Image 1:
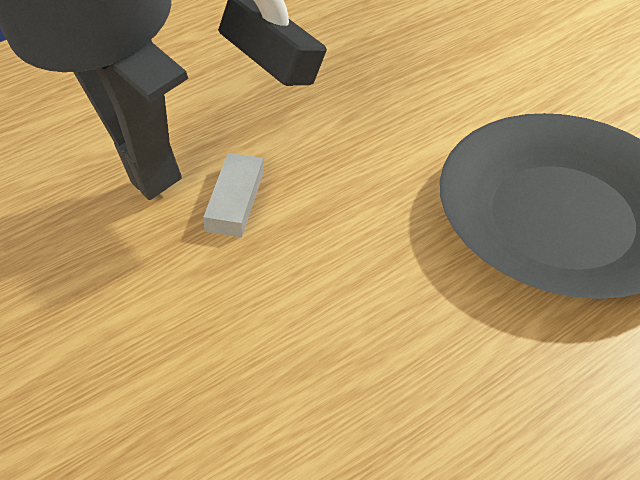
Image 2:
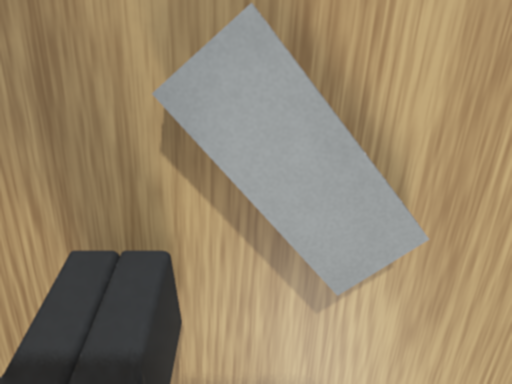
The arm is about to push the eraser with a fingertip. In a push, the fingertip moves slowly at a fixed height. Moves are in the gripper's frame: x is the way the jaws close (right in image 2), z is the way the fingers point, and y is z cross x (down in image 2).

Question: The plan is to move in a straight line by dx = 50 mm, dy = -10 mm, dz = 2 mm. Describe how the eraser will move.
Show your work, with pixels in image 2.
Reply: The push goes from (130, 289) to (354, 251).
In image 2, it goes mostly right.
The center of mass is at (298, 160).
The push's line passes below the center of mass.
Pushing right, below the center of mass, turns it counterclockwise.
Answer: It slides, and turns counterclockwise by about 35° (seen from above).

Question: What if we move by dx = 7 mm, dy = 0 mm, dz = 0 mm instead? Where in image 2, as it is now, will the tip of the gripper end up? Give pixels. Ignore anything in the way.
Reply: (159, 289)
